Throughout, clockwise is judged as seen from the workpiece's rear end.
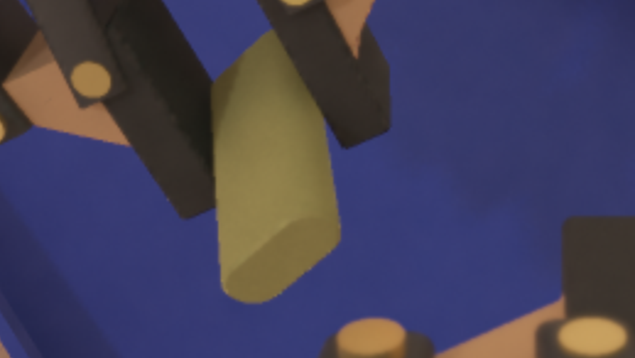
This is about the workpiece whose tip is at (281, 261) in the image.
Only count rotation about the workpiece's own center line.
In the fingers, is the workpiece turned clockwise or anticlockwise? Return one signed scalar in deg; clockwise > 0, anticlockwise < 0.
20

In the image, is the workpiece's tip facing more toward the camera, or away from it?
Toward

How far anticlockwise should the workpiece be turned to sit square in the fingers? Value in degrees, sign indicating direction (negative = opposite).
20
